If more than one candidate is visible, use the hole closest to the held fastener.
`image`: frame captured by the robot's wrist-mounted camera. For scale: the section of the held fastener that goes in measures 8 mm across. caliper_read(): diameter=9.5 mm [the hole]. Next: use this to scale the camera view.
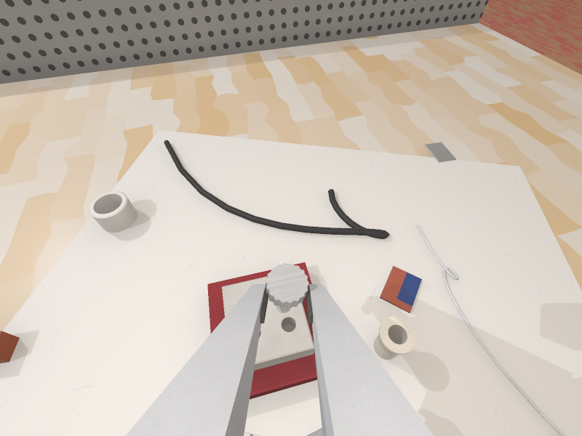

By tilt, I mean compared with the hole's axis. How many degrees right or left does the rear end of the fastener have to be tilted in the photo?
5° left.
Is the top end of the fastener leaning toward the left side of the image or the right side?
Right side
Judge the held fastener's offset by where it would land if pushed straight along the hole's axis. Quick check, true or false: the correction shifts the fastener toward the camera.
False
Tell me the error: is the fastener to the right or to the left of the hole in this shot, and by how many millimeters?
To the left, 2.1 millimeters
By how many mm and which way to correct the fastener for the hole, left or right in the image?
2.1 mm right
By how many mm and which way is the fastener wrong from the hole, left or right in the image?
2.1 mm left
